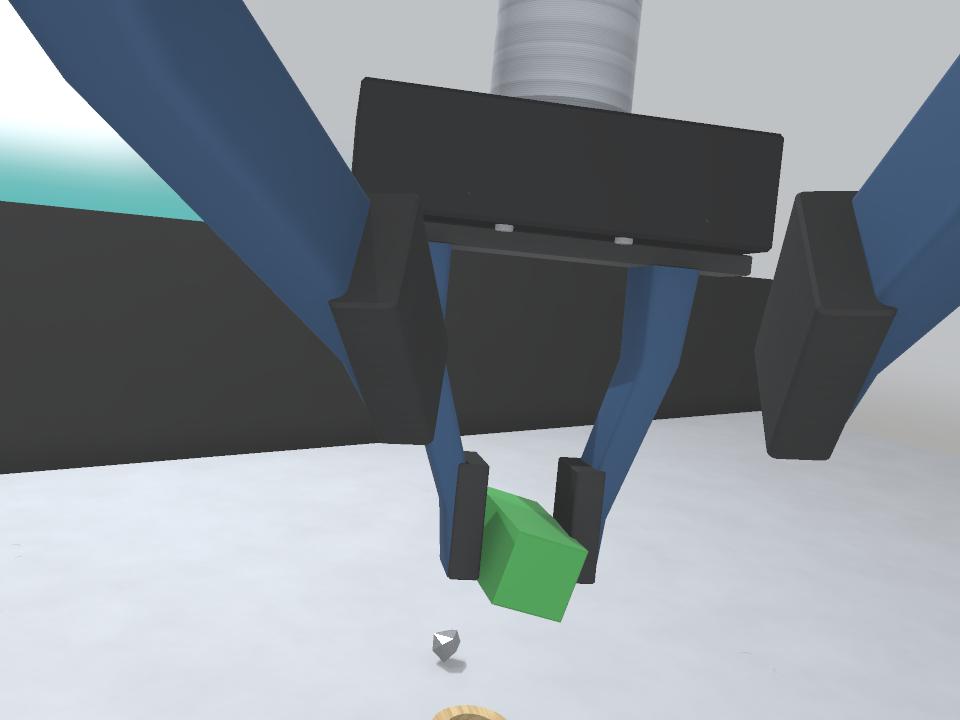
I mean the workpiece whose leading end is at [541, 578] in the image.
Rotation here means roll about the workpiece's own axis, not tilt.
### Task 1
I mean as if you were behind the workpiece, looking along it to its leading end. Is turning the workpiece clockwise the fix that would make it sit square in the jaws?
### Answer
yes
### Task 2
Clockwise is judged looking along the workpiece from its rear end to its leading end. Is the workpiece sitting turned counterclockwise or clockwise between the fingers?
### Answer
counterclockwise
